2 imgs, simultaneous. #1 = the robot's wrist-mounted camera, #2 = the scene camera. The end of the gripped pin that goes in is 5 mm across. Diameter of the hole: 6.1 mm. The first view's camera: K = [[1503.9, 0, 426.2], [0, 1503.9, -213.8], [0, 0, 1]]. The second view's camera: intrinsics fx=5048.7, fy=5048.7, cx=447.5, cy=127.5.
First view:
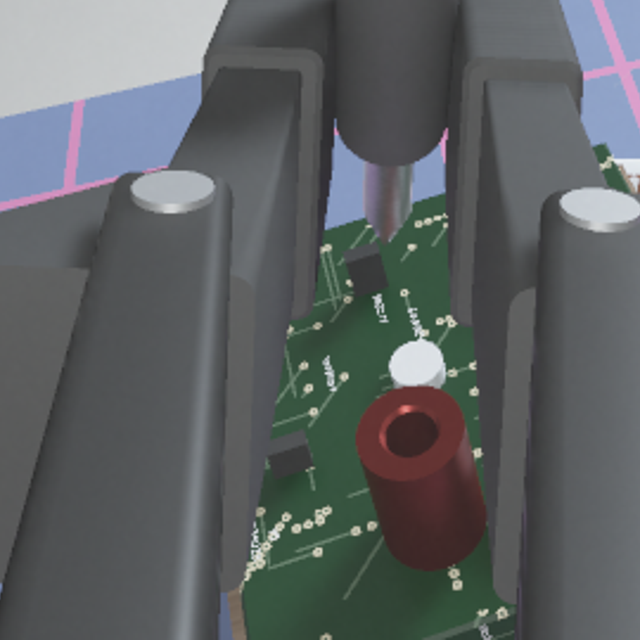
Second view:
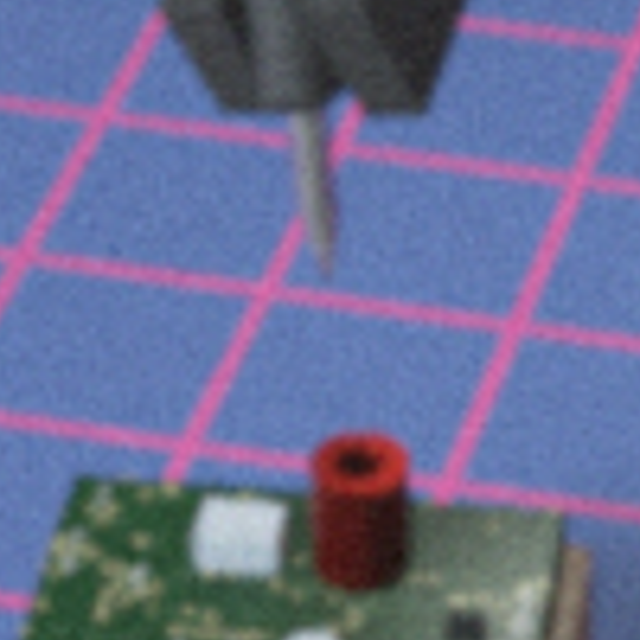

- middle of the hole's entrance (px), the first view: [409, 431]
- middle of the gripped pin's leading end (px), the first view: [385, 242]
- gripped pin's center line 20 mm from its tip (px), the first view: [390, 139]
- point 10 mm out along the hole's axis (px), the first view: [393, 372]
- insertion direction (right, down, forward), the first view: [0.18, 0.86, 0.48]
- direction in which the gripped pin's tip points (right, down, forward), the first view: [-0.04, 0.71, 0.70]
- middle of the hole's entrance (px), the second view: [359, 461]
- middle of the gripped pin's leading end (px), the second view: [327, 279]
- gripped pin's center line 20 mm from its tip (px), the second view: [307, 121]
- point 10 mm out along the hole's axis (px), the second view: [356, 398]
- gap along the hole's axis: 28 mm
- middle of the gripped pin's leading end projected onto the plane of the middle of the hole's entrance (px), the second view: [336, 463]
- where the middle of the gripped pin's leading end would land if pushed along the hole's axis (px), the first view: [431, 419]

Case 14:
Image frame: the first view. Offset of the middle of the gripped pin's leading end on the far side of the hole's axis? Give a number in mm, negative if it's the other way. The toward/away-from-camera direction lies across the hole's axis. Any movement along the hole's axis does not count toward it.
1

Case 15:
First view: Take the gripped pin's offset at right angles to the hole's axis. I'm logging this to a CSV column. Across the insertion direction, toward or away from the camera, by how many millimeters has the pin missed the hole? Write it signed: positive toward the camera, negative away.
-1

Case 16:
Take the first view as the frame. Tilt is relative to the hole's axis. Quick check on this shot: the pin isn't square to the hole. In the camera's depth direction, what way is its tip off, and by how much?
Away from the camera, 18°

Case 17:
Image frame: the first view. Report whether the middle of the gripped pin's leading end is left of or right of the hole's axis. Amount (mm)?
3 mm right

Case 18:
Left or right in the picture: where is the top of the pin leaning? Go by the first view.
Right

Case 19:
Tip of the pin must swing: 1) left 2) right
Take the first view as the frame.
2
